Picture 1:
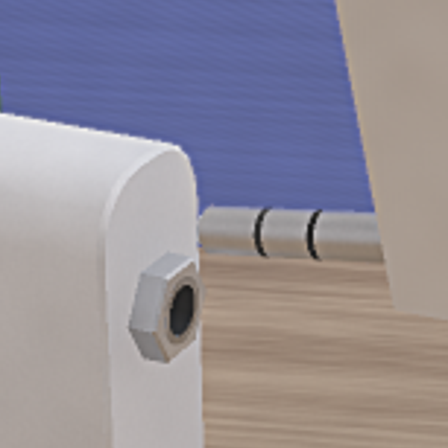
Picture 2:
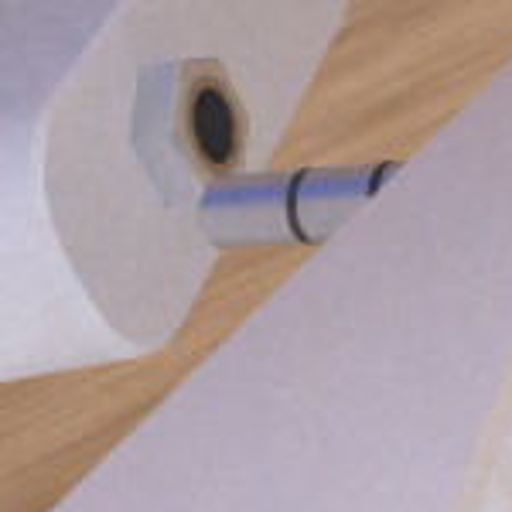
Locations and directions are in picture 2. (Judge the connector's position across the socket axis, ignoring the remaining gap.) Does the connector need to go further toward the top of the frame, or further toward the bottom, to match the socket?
Further toward the top

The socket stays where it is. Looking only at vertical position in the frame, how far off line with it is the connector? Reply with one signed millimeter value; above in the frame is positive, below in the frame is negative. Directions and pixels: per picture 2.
-8 mm

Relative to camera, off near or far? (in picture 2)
Near

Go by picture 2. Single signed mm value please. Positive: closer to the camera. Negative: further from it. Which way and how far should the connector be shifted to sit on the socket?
-11

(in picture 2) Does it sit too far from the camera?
No.

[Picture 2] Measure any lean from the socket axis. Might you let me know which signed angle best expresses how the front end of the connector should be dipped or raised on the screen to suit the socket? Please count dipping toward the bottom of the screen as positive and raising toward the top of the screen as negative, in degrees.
+5°

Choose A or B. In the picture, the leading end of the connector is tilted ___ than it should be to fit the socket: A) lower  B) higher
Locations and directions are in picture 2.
B

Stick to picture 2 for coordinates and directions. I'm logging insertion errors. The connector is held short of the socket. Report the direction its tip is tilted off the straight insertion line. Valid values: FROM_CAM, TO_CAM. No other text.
FROM_CAM

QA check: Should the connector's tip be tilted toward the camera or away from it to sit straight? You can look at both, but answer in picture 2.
The tip should be tilted 7° toward the camera.

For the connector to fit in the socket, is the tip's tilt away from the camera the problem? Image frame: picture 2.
Yes
